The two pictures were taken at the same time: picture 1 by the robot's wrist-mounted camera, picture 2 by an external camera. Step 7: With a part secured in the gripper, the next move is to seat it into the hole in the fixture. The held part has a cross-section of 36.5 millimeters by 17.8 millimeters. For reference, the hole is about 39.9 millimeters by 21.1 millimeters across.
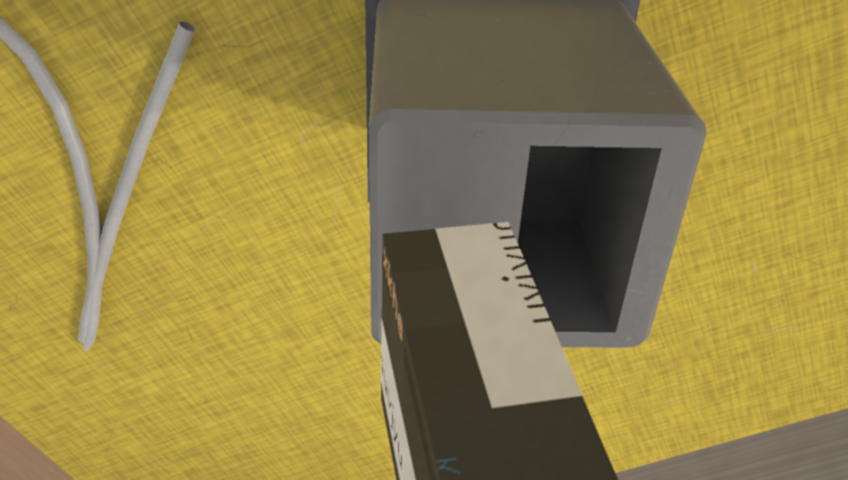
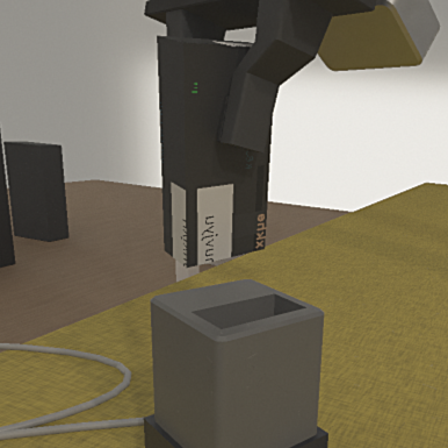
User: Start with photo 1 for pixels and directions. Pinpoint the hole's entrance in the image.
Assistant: (577, 247)

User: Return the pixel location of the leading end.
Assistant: (438, 318)

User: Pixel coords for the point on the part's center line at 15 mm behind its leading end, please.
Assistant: (460, 395)

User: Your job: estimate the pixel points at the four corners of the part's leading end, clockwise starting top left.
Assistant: (382, 233), (508, 221), (483, 385), (380, 398)

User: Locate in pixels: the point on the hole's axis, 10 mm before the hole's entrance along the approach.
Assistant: (588, 283)

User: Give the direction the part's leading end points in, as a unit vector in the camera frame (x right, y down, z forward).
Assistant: [-0.19, -0.66, 0.72]

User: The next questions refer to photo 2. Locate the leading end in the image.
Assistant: (215, 249)

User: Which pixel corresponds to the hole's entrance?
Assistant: (250, 309)

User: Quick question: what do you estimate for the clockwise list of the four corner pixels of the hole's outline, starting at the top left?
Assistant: (190, 311), (274, 293), (307, 307), (221, 329)

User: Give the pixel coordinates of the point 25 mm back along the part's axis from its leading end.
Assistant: (216, 191)

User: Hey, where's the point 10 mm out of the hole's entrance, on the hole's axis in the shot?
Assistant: (251, 285)

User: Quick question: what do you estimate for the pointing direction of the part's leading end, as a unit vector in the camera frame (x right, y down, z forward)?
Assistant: [-0.12, 0.88, 0.46]

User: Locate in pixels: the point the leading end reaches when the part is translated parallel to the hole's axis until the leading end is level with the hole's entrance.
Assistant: (215, 292)

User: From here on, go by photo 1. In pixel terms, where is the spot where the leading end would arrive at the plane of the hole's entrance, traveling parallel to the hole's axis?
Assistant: (434, 246)

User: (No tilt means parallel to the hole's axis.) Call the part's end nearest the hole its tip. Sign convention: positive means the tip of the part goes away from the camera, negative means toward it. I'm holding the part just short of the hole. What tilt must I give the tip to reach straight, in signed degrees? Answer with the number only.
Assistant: 7.4

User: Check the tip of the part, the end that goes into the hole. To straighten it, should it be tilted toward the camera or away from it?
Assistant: Away from it

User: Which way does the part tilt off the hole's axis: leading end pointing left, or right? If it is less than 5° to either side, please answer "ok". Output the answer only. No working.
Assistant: left

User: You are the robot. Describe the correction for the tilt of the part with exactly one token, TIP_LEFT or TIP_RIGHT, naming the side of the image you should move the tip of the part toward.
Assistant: TIP_RIGHT

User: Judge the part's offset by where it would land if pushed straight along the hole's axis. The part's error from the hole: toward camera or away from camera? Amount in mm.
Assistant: Toward camera, 5.9 mm.

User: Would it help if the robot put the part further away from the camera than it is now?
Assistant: Yes
